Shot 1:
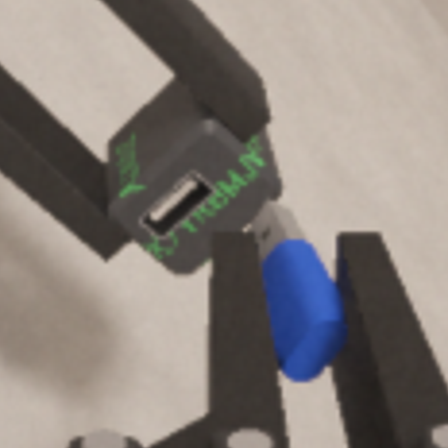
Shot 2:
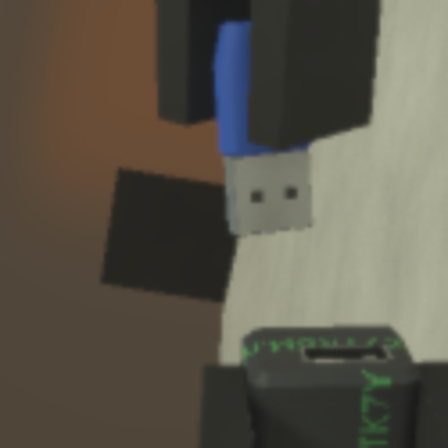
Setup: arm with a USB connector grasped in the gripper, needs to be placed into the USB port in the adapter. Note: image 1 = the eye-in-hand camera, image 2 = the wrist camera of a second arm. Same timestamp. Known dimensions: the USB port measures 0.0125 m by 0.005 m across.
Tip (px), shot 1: [258, 233]
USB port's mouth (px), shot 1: [177, 205]
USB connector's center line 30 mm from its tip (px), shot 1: [313, 345]
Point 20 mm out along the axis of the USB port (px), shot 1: [184, 265]
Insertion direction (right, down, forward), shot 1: [-0.06, -0.29, 0.96]
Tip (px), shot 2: [271, 229]
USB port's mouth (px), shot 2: [345, 353]
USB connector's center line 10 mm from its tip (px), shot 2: [267, 164]
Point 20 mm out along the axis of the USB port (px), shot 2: [351, 229]
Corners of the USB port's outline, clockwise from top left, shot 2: [303, 348], [383, 345], [389, 358], [307, 361]
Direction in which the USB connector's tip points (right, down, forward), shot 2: [0.07, 0.99, 0.09]
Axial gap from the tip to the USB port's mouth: 18.5 mm
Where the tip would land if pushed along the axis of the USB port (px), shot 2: [268, 341]
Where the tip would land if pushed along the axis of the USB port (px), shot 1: [246, 181]
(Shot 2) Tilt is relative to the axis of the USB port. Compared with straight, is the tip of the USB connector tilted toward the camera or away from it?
The tip is tilted 7° toward the camera.
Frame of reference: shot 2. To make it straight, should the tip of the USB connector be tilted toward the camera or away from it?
The tip should be tilted 7° away from the camera.
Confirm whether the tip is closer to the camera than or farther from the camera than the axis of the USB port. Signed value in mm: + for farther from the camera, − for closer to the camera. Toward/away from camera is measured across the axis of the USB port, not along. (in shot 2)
+3.5
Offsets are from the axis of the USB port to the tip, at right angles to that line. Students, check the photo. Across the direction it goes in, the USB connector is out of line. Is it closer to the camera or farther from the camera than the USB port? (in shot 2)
Farther
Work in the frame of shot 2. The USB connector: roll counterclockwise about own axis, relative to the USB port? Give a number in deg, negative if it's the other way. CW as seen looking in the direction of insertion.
+13
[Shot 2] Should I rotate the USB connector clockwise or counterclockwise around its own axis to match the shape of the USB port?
Clockwise
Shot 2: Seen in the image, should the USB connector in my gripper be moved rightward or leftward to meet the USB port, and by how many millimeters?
Rightward, 11.9 mm
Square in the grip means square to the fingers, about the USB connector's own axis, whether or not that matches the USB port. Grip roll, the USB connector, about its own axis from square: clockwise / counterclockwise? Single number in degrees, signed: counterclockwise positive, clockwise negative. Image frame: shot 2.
-31
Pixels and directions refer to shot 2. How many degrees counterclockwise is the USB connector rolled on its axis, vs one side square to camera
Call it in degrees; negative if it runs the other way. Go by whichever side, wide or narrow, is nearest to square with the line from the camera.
+18
